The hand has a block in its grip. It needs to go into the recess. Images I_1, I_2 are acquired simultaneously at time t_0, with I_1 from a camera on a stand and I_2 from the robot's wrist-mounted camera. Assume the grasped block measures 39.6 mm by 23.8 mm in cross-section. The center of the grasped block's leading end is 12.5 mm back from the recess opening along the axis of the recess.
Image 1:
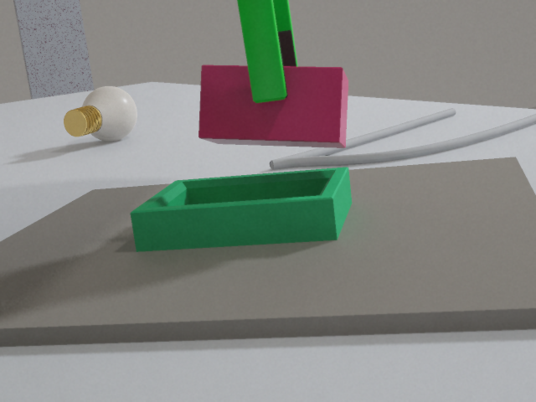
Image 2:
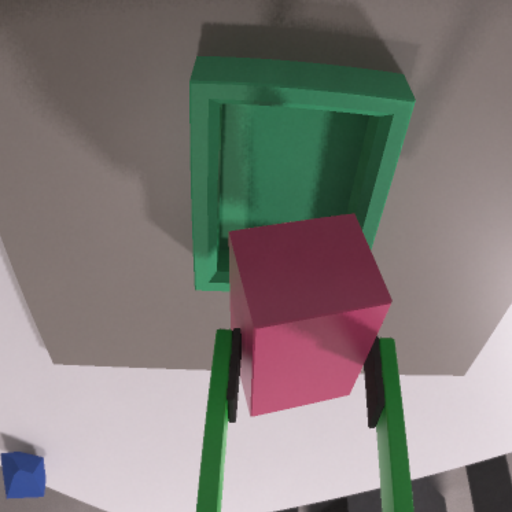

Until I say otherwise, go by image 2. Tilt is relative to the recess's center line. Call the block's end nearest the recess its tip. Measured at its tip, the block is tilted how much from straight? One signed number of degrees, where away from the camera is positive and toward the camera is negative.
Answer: -8.4°
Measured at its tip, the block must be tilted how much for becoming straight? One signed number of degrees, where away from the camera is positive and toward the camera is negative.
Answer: +8.4°
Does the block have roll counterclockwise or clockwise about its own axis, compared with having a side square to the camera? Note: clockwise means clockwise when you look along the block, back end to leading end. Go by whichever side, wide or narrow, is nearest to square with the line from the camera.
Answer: Clockwise
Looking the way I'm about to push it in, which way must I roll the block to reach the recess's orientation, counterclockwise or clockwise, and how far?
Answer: Clockwise, 2.3°.
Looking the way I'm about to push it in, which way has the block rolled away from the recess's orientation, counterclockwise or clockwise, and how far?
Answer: Counterclockwise, 2.3°.
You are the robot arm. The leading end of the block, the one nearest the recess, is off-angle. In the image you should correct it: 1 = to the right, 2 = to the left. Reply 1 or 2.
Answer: 1
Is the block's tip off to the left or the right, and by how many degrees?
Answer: The left, 12.8°
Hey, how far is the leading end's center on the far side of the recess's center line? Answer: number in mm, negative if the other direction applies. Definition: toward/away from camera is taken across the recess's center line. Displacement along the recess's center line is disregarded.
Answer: +10.3
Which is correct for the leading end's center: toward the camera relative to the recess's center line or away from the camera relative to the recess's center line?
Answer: Away
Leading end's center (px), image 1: (274, 143)
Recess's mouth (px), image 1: (245, 187)
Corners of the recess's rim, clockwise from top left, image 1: (154, 205), (186, 182), (328, 171), (315, 194)
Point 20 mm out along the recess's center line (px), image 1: (236, 121)
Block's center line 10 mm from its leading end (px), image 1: (276, 109)
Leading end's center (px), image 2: (284, 282)
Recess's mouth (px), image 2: (288, 207)
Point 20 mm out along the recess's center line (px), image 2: (291, 275)
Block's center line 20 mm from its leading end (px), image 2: (310, 365)
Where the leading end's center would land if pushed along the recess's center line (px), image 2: (283, 242)
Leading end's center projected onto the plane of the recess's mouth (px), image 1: (279, 185)
